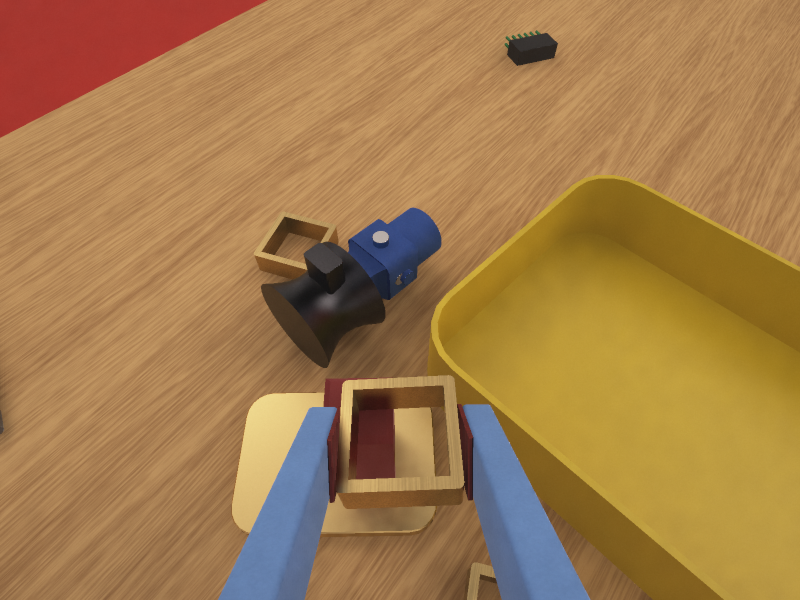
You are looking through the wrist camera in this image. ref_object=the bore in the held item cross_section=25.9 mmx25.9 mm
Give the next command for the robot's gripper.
Swing the held item's rear end 3.3° right and 6.0° to the near side, pivoting on its leading end. Move the held item 11.8 mm left and 15.9 mm to the far side. Then push it straight on.
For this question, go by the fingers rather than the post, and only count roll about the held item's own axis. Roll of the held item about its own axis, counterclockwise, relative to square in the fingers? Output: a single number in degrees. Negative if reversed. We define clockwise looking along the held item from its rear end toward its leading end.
-0.2
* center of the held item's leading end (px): [402, 449]
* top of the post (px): [357, 407]
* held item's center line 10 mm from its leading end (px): [399, 434]
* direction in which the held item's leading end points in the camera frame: [0.08, 0.64, 0.76]
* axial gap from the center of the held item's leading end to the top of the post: 3.4 mm
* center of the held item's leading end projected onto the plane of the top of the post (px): [402, 452]
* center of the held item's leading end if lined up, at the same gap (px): [356, 403]
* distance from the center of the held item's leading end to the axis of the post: 19.8 mm
